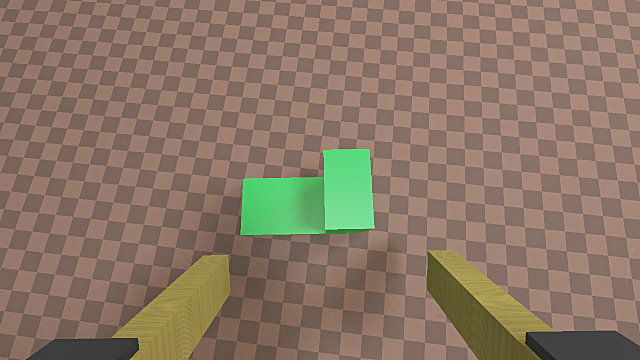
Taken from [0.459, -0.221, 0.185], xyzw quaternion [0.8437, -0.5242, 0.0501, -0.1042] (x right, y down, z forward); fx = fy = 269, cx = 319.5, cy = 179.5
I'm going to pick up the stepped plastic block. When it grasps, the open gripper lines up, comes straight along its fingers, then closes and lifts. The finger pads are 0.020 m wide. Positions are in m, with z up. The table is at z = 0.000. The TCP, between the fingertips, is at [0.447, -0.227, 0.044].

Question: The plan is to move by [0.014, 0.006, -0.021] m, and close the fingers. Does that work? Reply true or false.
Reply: true

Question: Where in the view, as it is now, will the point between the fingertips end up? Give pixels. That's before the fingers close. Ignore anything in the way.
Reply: [328, 239]
